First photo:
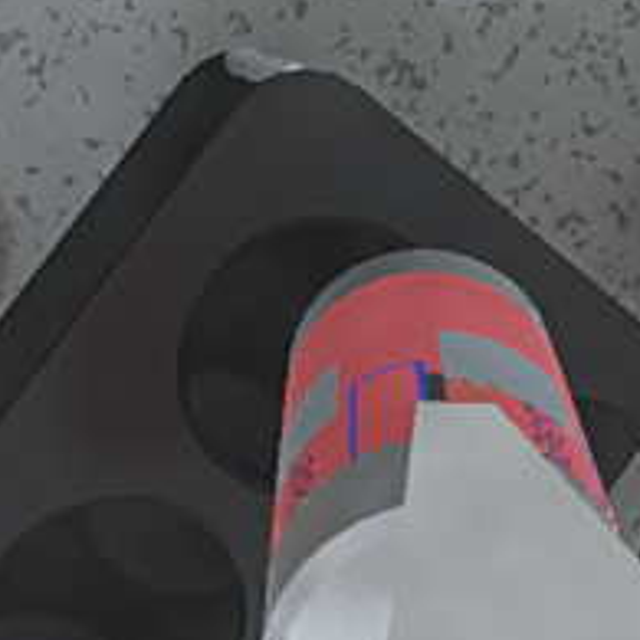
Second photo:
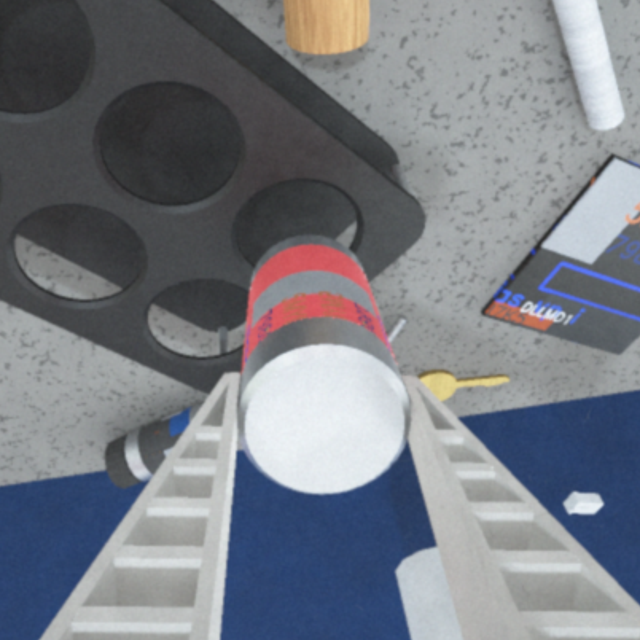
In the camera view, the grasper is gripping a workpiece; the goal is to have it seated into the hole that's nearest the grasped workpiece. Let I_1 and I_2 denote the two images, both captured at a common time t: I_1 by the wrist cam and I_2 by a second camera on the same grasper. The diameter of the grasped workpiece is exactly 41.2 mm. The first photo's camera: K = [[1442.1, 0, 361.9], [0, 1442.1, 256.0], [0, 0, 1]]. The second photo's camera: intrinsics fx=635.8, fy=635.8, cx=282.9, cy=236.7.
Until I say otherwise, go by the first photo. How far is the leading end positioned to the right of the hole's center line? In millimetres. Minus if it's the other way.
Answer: 10.7
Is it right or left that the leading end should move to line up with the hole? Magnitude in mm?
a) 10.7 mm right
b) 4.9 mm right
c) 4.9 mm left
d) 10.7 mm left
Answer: d
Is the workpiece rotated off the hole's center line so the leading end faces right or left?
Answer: Right
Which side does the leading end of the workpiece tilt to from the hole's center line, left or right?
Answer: Right
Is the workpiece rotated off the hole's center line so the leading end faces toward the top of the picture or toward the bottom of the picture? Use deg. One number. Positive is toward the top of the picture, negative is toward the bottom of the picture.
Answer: 6
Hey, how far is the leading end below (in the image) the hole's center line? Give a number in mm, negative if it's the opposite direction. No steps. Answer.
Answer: -2.2
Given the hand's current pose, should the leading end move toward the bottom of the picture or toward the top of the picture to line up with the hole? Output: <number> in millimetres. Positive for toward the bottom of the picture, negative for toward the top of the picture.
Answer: 2.2
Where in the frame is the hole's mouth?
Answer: (322, 360)
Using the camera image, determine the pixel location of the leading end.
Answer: (420, 370)
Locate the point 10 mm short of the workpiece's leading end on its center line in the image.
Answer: (423, 396)
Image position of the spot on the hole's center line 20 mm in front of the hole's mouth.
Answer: (362, 396)
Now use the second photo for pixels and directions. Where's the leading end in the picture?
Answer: (308, 287)
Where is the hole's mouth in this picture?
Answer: (297, 235)
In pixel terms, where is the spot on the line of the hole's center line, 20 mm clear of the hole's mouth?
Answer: (304, 270)
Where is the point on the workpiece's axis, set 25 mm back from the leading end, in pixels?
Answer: (311, 318)
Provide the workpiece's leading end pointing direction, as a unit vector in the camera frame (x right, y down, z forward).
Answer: [-0.01, -0.32, 0.95]
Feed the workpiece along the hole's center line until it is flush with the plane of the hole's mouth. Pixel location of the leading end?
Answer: (302, 257)
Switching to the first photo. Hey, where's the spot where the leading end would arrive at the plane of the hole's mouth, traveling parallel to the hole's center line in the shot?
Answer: (383, 341)
